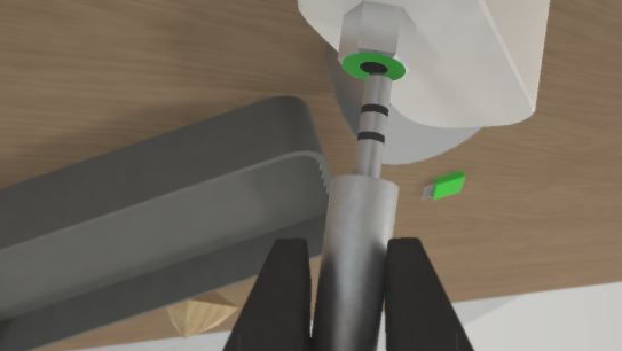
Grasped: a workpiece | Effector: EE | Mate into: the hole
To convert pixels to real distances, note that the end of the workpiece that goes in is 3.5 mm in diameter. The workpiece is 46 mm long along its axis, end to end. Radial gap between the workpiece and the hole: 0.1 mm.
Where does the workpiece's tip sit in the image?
[379, 76]
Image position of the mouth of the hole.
[373, 67]
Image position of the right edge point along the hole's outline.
[387, 69]
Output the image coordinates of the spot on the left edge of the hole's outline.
[359, 66]
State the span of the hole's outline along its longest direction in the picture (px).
28 px
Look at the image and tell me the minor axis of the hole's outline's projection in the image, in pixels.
12 px
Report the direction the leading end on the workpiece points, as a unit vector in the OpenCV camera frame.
[0.13, -0.99, -0.01]
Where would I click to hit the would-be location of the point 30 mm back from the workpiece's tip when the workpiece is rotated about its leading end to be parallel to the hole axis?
[348, 307]
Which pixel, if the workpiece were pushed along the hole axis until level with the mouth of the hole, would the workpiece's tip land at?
[380, 68]
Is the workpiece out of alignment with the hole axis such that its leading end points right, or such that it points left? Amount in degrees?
0 degrees
